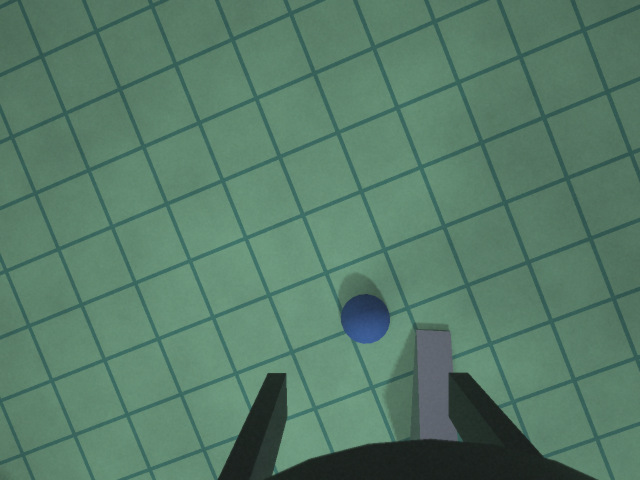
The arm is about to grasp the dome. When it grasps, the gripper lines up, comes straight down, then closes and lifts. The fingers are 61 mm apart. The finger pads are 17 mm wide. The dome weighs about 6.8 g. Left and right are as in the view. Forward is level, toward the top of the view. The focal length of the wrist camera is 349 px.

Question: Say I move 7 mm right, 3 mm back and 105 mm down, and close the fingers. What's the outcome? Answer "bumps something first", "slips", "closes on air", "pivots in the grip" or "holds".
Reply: slips
